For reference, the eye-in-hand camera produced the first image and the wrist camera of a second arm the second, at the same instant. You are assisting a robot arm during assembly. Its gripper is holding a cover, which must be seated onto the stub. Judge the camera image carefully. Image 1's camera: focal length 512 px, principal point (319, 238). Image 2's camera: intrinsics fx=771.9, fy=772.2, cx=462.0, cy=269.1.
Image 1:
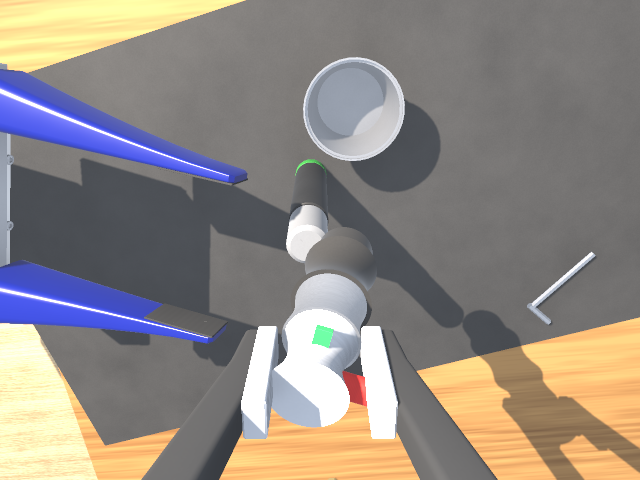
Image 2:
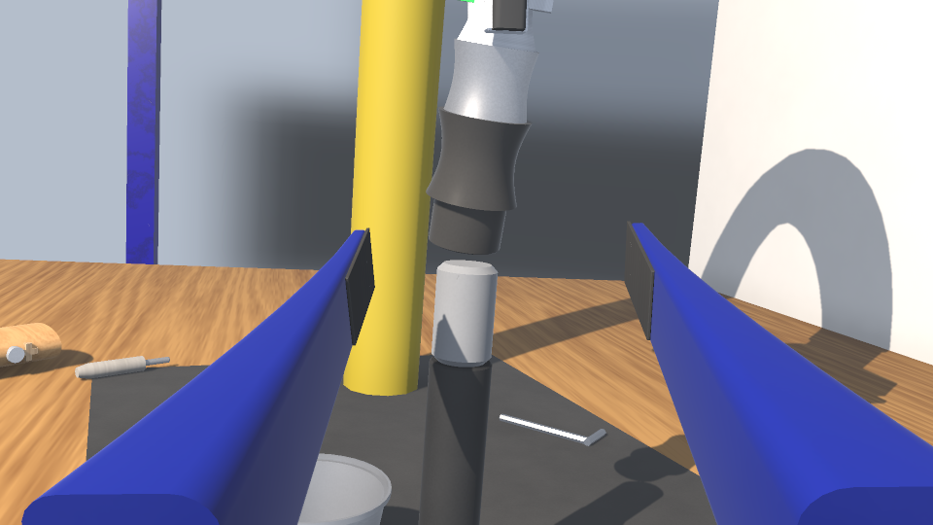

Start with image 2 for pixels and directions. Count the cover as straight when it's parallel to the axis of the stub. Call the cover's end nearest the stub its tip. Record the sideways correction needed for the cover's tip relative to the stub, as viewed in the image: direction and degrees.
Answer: Right, 5°
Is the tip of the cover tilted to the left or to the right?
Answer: The tip is tilted to the left.
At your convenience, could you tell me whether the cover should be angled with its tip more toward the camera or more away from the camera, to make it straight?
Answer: Toward
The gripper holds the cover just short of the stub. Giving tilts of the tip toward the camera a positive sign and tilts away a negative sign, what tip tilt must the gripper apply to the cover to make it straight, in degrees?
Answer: +9°
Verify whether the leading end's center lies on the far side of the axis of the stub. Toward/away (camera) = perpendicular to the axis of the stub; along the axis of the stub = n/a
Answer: Yes
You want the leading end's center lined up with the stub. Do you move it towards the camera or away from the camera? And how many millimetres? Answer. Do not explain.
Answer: Towards, 16.7 mm
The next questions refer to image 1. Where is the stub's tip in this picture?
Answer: (307, 246)
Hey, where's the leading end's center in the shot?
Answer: (345, 251)
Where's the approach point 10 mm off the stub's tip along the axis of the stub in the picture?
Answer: (306, 255)
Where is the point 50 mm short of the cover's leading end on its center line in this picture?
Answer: (327, 316)
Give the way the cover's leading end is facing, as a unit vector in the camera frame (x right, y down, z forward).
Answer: [0.17, -0.44, 0.88]
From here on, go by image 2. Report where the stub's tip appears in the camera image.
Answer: (467, 263)
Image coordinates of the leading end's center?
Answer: (463, 243)
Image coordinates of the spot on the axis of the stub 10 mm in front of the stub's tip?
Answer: (470, 231)
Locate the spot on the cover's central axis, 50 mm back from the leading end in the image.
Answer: (489, 91)
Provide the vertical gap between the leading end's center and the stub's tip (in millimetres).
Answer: 4.3 mm
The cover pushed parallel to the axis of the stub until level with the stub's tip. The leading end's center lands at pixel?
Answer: (463, 256)
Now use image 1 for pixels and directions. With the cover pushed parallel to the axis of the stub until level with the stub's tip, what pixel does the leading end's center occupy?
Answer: (344, 247)
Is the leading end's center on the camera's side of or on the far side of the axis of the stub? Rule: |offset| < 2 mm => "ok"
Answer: ok
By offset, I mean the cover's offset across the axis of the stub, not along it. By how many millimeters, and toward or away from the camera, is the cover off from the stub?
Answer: 1.3 mm away from the camera.
